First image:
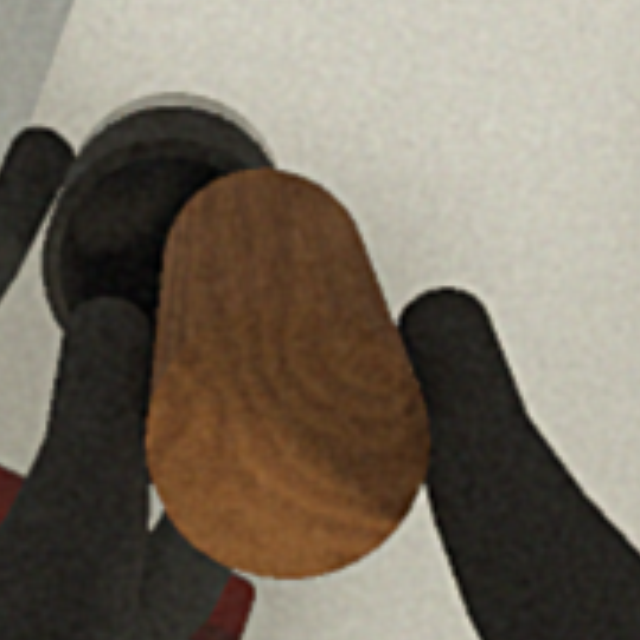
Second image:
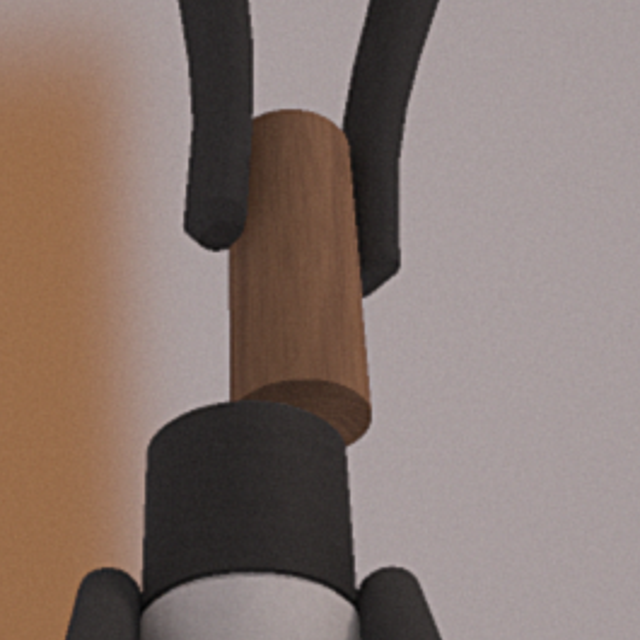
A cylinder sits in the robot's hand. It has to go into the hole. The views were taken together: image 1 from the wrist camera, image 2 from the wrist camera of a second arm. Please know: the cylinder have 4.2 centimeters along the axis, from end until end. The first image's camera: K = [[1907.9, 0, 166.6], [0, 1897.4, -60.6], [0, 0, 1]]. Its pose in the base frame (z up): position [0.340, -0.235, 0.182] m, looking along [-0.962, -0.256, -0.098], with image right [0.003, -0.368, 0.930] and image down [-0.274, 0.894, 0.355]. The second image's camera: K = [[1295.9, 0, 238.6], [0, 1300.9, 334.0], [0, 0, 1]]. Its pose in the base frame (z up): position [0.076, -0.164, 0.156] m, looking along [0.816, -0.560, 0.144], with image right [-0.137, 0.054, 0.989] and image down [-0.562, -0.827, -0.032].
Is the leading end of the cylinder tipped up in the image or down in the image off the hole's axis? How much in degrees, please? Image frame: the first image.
0°
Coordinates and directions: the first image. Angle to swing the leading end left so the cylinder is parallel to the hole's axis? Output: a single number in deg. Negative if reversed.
0
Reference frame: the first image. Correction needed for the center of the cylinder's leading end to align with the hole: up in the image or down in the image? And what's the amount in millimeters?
Down, 1.5 mm
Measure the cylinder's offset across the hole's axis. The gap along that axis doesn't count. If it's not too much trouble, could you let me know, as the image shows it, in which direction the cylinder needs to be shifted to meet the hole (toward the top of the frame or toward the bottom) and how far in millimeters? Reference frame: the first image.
Toward the bottom of the frame, 1.5 mm
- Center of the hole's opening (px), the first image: (168, 265)
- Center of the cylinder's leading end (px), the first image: (265, 269)
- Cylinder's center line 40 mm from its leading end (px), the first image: (286, 431)
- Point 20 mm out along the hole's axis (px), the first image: (163, 330)
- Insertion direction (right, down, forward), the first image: [0.02, -0.06, 1.00]
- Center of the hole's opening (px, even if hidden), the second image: (246, 454)
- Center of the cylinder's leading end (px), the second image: (300, 420)
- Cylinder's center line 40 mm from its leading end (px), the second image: (288, 164)
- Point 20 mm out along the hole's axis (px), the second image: (243, 306)
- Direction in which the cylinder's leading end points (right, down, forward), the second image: [0.01, 0.80, -0.61]
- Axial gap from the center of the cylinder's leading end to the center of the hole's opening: 7.4 mm
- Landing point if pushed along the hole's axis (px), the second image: (303, 477)
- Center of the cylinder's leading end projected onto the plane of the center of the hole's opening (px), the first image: (262, 247)
